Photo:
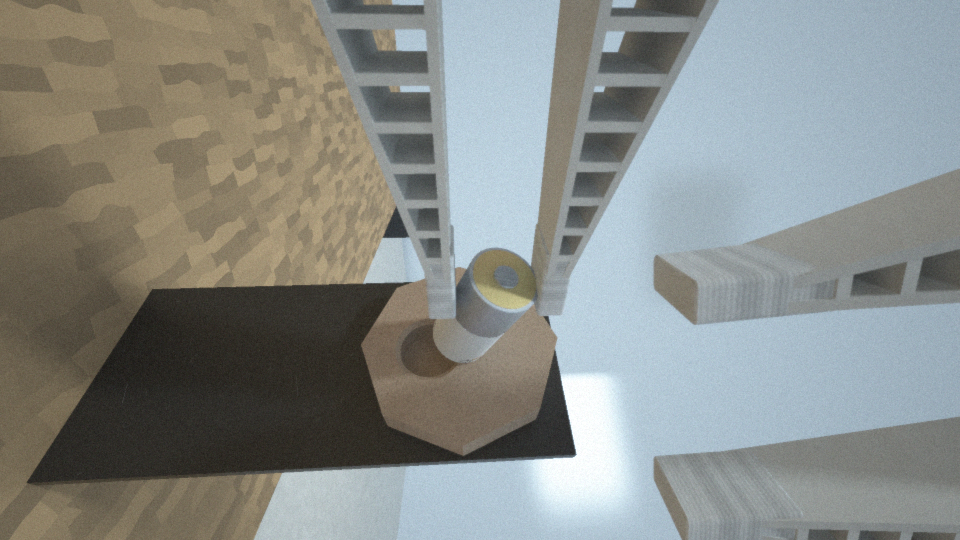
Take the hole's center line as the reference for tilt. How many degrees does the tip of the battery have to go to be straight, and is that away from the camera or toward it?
9°, toward the camera
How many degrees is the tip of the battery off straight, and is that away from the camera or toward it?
9°, away from the camera
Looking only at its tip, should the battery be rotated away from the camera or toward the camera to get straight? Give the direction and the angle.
Toward the camera, 9°
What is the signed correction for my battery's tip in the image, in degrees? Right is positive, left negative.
18°
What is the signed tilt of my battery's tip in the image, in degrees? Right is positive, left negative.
-18°
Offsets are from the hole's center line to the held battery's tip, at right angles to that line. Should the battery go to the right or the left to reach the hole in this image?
The left
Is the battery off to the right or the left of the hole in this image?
The right
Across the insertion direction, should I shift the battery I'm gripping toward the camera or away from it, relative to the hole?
I should shift it toward the camera.
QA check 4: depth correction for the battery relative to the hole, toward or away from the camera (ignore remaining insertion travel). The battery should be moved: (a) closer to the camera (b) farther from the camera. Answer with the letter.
a
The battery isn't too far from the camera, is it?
Yes, it is.
